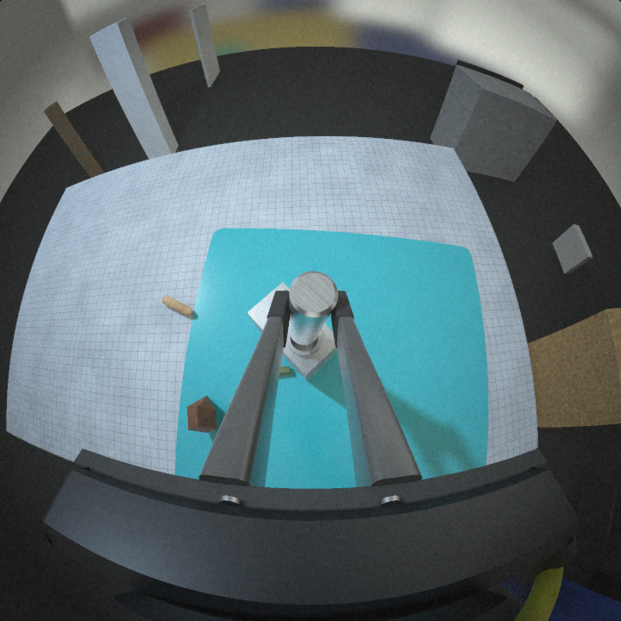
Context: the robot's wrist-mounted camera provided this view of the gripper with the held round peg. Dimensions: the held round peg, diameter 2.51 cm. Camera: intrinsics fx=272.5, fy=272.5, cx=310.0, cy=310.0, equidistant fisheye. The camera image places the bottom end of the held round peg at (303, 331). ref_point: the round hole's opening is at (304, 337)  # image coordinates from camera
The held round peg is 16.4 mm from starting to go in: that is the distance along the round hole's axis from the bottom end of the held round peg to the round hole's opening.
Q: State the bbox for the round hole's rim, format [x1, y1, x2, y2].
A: [290, 324, 318, 351]
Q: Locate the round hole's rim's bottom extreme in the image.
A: (304, 351)
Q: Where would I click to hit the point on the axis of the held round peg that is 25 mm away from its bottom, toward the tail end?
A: (305, 324)
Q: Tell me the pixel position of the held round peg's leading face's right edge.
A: (316, 331)
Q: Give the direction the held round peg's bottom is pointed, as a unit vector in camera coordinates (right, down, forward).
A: [-0.07, 0.26, 0.96]
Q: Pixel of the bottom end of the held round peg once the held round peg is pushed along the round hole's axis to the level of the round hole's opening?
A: (304, 335)
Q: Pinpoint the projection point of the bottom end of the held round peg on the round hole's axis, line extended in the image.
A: (303, 333)
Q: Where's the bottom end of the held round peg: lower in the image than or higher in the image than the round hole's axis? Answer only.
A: higher
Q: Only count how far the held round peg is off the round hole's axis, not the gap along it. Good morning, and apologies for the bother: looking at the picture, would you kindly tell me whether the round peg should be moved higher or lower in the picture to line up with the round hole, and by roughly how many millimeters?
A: Lower, by 2 mm
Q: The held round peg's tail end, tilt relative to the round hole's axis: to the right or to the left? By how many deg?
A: 4° right
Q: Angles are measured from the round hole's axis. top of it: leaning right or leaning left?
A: right
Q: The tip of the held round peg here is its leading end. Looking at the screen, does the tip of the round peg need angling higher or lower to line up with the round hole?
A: Lower
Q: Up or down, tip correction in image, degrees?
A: Down 4°
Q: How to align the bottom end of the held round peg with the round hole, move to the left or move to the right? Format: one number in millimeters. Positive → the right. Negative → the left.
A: 0
